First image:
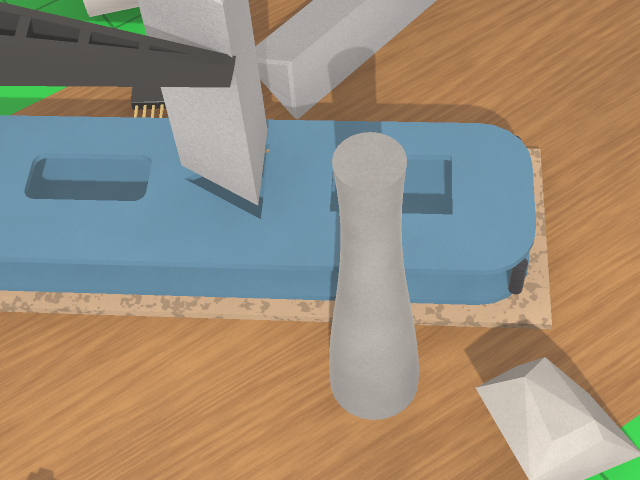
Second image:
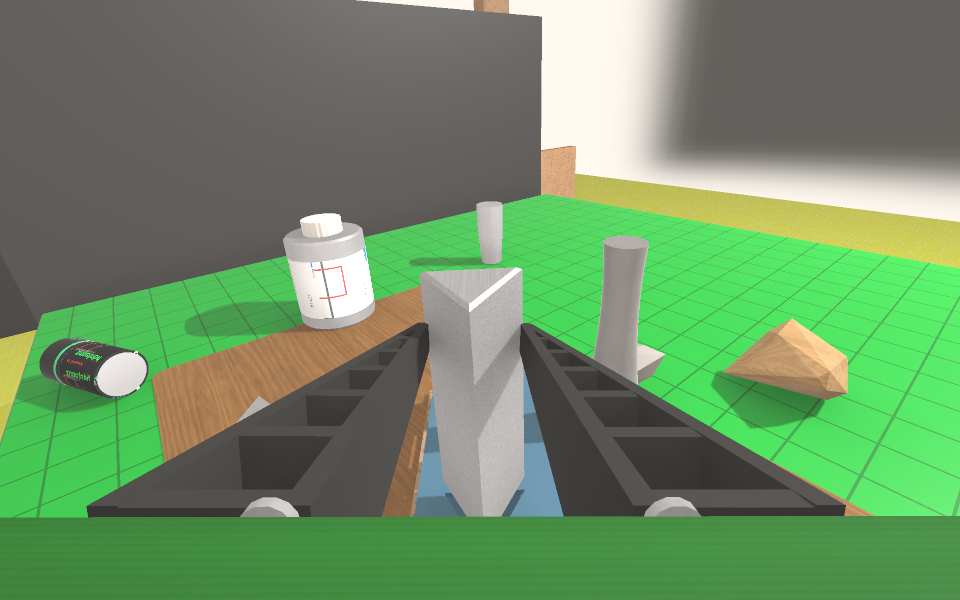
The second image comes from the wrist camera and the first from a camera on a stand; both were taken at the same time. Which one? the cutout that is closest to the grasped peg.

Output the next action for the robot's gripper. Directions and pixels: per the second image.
It's lined up and straight, so guide it straight in.
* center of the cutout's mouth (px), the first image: [238, 179]
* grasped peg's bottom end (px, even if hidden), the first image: [236, 168]
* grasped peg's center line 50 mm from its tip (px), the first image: [216, 69]
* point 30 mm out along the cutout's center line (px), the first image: [227, 125]
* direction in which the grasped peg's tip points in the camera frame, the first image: [0.05, 0.56, 0.83]
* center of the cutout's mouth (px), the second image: [485, 511]
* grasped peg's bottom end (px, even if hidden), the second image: [484, 500]
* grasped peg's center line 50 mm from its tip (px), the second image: [477, 397]
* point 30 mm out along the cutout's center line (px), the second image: [481, 455]
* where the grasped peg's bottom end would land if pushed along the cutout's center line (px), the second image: [485, 511]
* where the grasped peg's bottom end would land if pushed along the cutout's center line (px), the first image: [238, 179]

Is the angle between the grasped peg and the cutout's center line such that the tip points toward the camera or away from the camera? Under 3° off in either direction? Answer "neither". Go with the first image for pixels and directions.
neither
